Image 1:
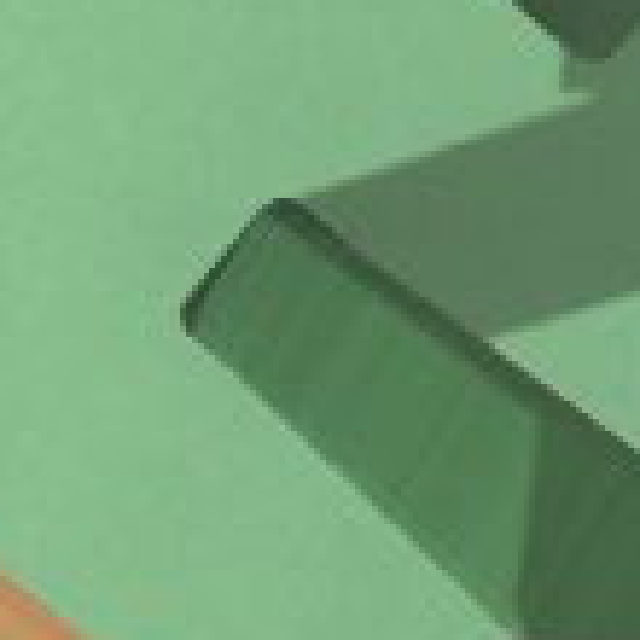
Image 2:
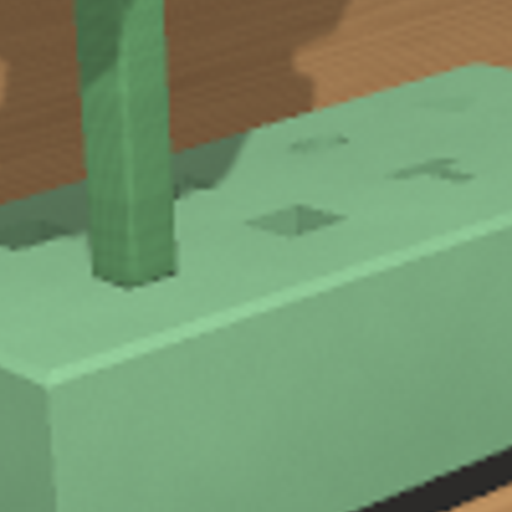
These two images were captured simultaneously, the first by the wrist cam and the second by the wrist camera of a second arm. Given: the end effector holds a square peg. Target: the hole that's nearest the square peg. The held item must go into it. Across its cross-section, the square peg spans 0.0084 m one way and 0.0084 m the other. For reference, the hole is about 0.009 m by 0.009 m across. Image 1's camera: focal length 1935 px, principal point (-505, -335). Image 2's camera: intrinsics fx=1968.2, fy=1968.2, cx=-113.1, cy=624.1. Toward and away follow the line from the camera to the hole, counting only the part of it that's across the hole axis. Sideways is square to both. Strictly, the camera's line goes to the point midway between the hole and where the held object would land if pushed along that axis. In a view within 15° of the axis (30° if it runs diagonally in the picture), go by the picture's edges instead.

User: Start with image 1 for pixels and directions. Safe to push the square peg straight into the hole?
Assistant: Not yet. Twist the square peg 9° clockwise, as seen from its back end. Then push it straight in.
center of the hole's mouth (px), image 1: (287, 303)
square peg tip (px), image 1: (290, 303)
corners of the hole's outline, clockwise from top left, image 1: (280, 188), (400, 289), (293, 417), (172, 318)
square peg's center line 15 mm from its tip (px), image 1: (450, 434)
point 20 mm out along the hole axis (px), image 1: (511, 489)
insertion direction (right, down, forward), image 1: [-0.08, -0.08, 0.99]
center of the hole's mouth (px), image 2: (135, 272)
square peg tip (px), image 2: (134, 271)
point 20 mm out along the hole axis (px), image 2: (126, 121)
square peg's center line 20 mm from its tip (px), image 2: (125, 119)
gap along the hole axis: 0 mm
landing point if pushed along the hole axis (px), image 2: (134, 272)
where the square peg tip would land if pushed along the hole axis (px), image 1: (288, 302)
